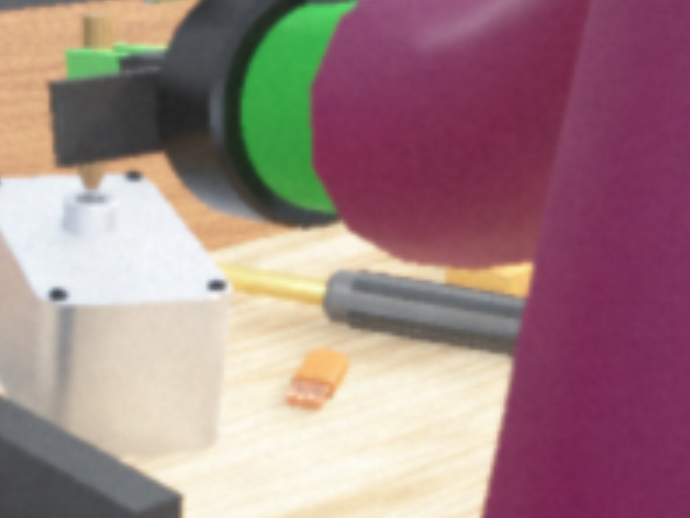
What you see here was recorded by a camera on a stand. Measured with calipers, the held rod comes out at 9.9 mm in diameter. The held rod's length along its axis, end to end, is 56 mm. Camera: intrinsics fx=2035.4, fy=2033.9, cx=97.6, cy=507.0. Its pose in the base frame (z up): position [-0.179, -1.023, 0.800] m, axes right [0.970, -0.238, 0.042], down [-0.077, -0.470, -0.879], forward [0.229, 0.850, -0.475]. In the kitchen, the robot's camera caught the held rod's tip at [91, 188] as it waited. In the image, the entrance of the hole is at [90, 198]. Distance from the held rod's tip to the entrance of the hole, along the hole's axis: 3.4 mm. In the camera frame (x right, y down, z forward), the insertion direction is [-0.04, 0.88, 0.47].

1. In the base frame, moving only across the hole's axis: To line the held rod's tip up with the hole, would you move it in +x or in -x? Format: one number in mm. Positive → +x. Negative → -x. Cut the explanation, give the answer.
-0.1
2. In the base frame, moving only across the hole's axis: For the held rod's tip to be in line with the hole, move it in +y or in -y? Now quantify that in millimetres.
Can't tell exactly from this view: somewhere between 3.0 mm -y and 9.0 mm +y. I'd look again from closer, or from another side.
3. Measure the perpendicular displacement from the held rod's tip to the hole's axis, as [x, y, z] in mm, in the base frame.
[-0.1, 0.0, 0.0]
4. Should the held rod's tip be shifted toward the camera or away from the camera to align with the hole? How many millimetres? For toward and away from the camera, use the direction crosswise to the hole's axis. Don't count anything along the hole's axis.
Hard to tell from this view: somewhere between 9.0 mm toward and 5.0 mm away. I'd look again from closer, or from another side.
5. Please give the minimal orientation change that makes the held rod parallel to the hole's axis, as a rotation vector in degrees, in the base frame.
[0, 0, 0]
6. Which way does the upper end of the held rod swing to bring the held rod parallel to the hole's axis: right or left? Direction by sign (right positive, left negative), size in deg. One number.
0
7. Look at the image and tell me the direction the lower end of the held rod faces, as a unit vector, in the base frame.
[0.00, 0.00, -1.00]
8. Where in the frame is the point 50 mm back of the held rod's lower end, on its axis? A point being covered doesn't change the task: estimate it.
[98, 34]
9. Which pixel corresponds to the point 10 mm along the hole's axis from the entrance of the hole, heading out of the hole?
[91, 168]
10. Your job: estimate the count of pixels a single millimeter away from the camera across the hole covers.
1.1
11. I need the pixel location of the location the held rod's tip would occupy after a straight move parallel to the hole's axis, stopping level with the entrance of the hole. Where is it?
[90, 198]
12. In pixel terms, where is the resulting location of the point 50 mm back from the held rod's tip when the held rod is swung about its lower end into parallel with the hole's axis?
[97, 34]
